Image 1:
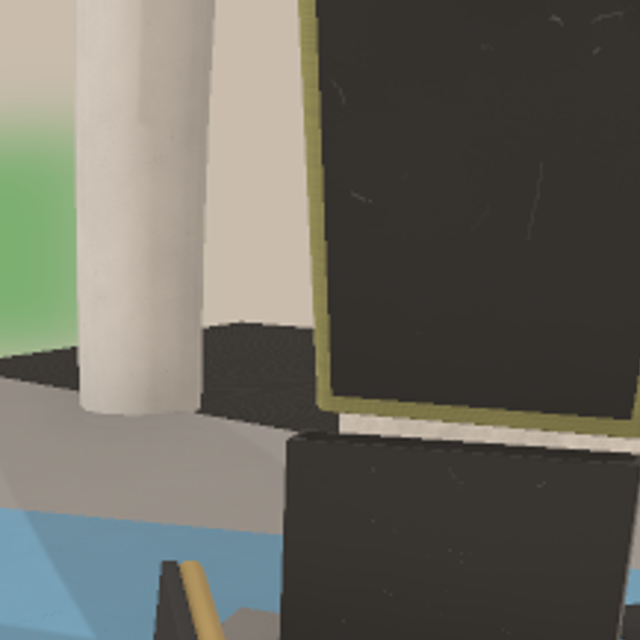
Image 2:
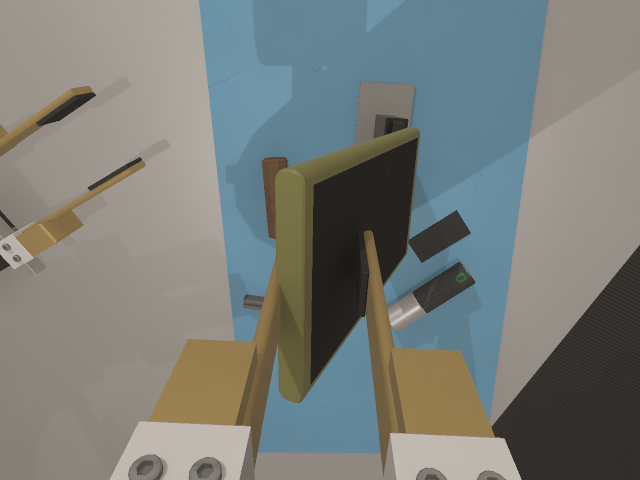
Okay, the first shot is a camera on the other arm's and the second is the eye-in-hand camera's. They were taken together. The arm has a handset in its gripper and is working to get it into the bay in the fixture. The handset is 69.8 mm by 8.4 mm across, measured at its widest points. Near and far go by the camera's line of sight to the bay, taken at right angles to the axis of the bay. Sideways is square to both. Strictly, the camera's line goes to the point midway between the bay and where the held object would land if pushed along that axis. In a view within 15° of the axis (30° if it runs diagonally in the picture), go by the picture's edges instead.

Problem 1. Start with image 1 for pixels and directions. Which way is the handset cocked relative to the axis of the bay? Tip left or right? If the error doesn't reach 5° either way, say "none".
none
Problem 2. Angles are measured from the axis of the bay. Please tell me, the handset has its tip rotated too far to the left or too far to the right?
Too far to the right.
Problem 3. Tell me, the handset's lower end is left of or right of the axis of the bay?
right
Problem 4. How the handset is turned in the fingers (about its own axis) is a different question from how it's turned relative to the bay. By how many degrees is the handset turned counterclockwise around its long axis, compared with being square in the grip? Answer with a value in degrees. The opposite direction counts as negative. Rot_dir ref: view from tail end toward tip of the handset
0
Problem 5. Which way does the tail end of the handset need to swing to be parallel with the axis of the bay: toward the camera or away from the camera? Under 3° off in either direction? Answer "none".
away
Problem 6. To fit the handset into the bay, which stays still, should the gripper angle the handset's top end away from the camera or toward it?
Angle the top end 24 degrees away from the camera.
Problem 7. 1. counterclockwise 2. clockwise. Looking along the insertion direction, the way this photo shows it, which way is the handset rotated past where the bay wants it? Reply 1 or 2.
1
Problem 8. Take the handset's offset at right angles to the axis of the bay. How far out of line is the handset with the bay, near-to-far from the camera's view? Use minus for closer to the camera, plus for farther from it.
+7.9 mm
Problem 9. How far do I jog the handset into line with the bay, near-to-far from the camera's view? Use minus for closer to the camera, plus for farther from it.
-7.9 mm
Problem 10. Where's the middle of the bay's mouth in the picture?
[455, 445]
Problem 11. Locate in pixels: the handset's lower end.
[475, 415]
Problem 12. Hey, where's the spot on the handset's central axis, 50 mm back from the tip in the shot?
[487, 203]
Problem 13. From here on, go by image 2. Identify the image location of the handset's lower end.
[405, 195]
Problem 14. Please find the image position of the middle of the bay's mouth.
[389, 188]
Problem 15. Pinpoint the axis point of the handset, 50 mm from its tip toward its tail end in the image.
[376, 221]
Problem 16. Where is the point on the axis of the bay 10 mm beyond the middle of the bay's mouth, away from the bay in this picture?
[391, 192]
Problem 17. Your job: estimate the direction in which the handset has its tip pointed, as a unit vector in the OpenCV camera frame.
[0.43, -0.32, 0.85]
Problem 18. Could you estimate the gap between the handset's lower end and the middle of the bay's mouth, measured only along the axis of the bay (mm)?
5.3 mm
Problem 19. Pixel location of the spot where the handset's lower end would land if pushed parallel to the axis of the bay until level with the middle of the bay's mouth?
[404, 193]
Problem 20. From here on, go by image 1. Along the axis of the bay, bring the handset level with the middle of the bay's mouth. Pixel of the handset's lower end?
[472, 438]
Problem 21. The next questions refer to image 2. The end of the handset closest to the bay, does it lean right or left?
It leans right.
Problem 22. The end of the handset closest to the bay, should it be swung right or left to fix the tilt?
It should be swung left.
